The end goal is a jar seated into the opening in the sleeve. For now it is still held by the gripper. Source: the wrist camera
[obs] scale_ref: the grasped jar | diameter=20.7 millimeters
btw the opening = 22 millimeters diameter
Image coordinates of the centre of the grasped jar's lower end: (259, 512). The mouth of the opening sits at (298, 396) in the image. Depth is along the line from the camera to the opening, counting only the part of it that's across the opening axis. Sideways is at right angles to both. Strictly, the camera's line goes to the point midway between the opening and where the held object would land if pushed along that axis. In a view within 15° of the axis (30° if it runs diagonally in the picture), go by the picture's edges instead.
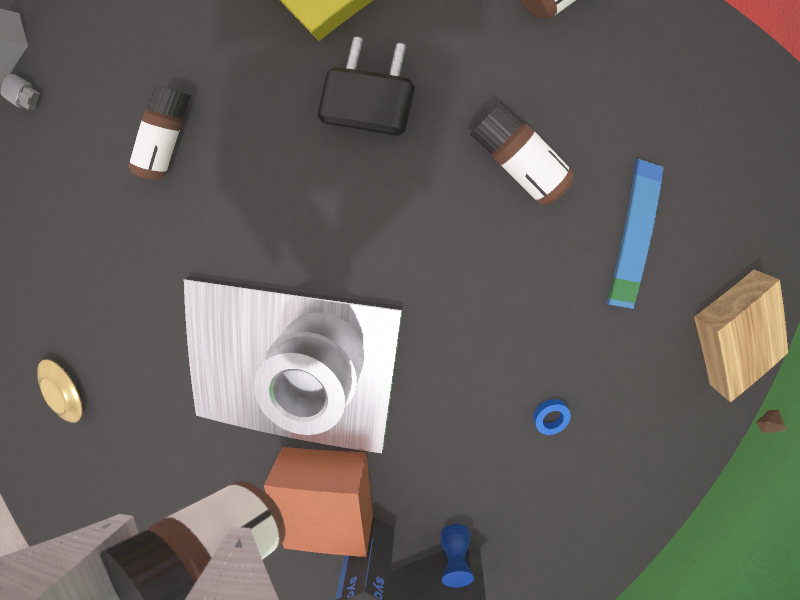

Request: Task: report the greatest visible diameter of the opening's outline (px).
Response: 55
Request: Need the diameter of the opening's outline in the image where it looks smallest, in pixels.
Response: 44
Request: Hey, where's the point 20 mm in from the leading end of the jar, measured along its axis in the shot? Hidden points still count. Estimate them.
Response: (206, 546)
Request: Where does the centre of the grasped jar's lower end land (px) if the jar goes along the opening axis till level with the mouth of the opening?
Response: (313, 397)
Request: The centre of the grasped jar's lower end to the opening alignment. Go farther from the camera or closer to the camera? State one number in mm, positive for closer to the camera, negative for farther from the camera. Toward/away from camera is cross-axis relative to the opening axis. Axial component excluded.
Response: -3
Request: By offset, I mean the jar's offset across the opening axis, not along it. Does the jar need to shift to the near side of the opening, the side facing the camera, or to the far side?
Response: far
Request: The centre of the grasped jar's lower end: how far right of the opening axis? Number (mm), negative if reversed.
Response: 6
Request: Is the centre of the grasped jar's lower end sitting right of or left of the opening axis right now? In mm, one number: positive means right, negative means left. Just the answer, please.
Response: 6
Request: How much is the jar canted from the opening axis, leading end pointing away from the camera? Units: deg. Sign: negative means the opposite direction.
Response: 3
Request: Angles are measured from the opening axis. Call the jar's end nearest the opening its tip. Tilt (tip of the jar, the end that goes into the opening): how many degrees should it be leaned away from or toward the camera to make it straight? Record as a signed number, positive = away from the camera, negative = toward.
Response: -3°
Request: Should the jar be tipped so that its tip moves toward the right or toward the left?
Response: Its tip should move toward the left.
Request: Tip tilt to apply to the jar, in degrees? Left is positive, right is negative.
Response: +24°
